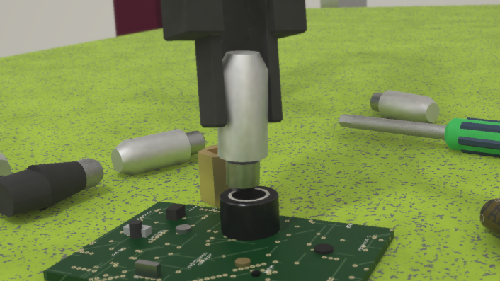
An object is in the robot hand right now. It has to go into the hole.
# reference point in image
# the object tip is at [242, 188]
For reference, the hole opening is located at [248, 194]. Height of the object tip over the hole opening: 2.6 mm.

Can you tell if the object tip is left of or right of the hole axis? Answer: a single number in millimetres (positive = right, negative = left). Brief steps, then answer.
Bottom at [242, 188], hole at [248, 194]
Gap along the axis ≈ 2.6 mm
Pushed straight in, it lands at [243, 194]
Its miss has a component of 5.7 px left
Scale that way ≈ 2.44 px/mm
Offset = 5.7 / 2.44 = 2.3 mm
So: -2.3
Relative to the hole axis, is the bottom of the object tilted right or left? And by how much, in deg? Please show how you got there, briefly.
Bottom at [242, 188]
50 mm back along its center line: [242, 66]
If it were straight, that would be at [236, 66]
The difference has a component of 6.3 px right
At about 2.54 px/mm, that's 6.3 / 2.54 = 2.5 mm
Its back end leans asin(2.5 / 50) = 3° that way, so its bottom points left
So: left, 3°
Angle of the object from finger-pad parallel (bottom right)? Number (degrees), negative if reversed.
+2
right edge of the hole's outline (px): [266, 193]
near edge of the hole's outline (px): [249, 200]
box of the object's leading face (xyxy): [231, 184, 254, 191]
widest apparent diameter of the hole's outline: 35 px
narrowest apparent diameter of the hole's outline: 11 px
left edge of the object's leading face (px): [230, 188]
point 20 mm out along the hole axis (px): [246, 147]
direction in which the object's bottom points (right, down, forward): [0.00, 0.98, 0.21]
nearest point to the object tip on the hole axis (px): [248, 188]
